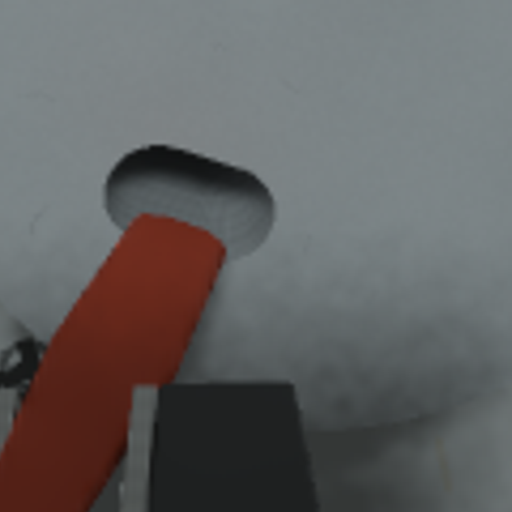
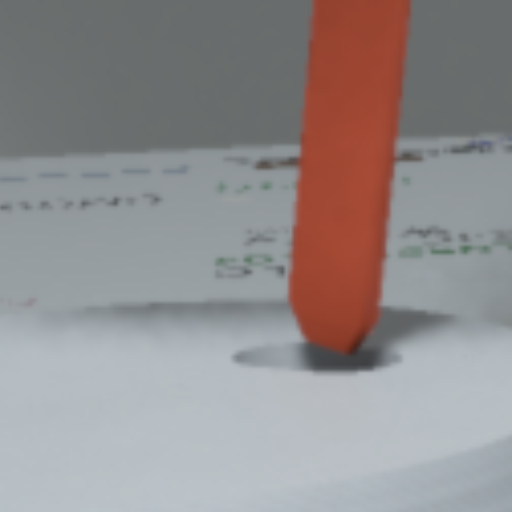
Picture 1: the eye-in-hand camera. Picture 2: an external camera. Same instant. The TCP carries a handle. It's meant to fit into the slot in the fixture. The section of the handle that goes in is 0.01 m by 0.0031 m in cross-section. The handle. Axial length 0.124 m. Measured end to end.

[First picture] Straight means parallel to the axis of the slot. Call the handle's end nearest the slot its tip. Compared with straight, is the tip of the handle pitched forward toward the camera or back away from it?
The tip is pitched back away from the camera.

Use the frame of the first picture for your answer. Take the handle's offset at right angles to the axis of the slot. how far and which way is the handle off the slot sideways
1 mm left

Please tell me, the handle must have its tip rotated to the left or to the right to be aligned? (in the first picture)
To the left.

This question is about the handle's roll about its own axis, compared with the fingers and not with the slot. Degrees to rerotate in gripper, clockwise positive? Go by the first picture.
-20°

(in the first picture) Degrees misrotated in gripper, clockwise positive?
+20°

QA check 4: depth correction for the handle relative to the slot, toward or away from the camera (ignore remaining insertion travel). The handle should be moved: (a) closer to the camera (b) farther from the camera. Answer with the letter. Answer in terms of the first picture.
a

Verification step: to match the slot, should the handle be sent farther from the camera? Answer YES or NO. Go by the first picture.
NO

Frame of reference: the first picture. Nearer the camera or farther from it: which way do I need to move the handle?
Nearer the camera.
